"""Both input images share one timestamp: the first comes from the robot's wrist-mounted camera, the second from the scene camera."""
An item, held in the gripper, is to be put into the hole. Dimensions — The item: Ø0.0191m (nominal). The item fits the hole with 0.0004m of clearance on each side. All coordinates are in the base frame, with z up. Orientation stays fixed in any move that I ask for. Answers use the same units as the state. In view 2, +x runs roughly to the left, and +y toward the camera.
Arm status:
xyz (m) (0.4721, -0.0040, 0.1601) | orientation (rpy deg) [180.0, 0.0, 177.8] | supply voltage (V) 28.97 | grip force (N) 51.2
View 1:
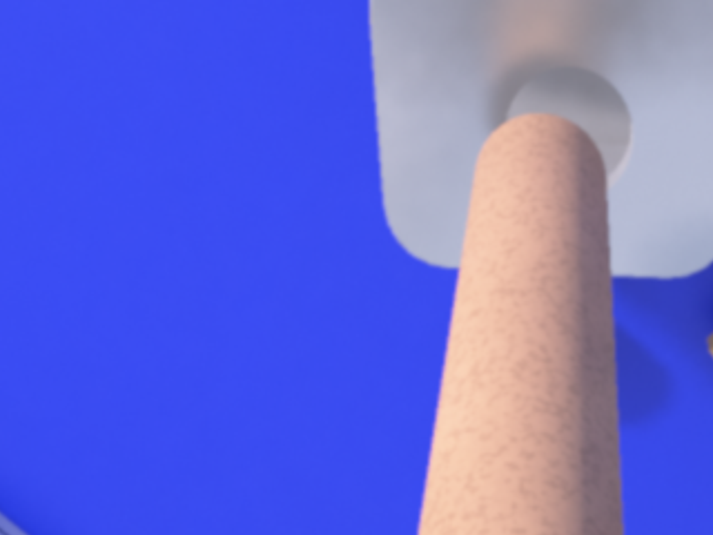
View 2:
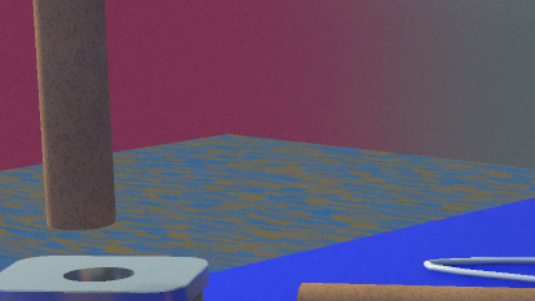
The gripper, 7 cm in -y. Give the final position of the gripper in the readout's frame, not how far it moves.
(0.4721, -0.0740, 0.1601)
